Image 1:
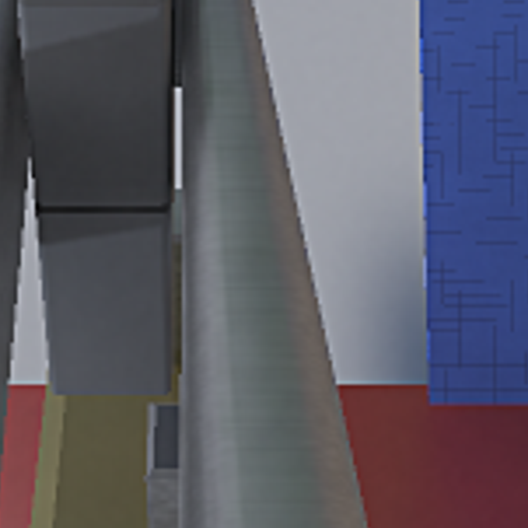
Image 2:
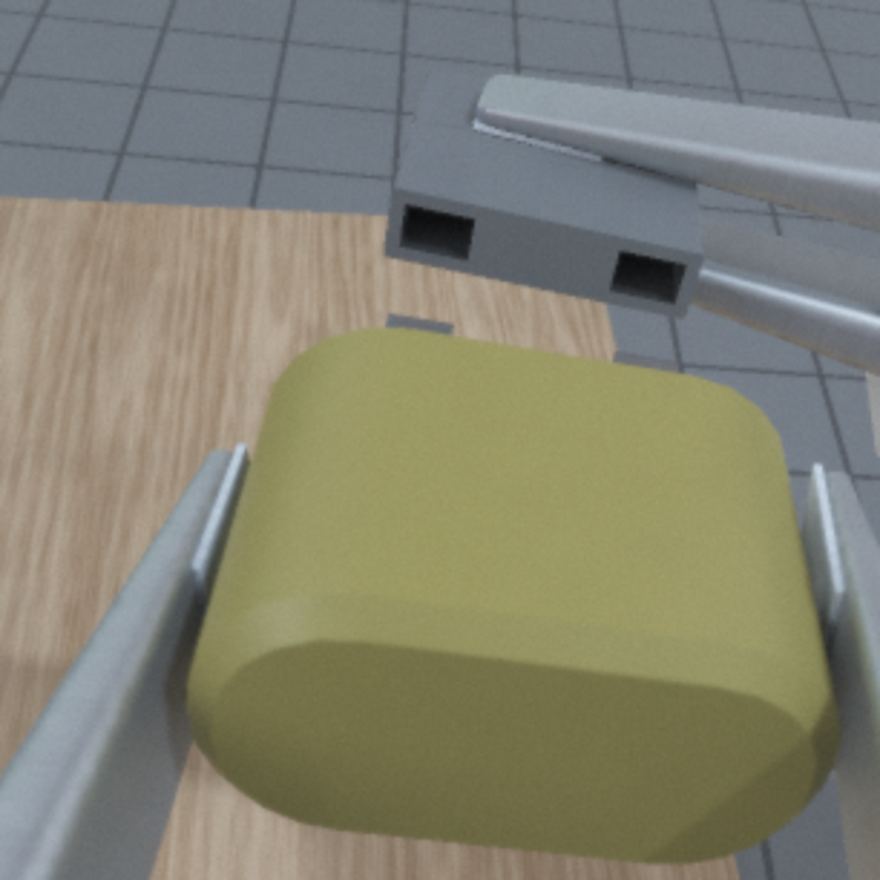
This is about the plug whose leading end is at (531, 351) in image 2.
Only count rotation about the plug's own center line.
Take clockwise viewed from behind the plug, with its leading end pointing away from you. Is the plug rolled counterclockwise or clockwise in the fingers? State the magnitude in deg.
Clockwise, 10 deg

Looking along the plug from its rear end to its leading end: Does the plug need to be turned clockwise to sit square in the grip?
No

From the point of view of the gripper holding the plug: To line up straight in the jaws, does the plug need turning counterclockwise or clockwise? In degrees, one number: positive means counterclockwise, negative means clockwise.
10
